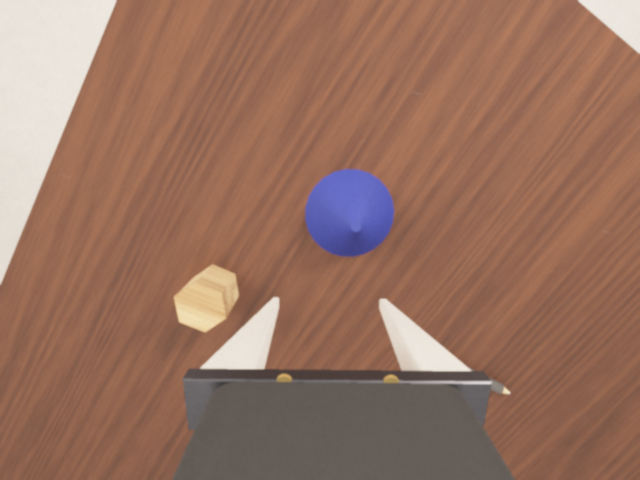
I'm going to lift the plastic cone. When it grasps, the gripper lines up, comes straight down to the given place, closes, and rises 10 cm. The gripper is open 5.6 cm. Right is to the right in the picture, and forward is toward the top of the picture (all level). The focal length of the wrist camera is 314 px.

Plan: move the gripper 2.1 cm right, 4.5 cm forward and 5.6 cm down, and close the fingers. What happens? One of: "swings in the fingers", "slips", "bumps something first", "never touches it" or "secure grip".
never touches it
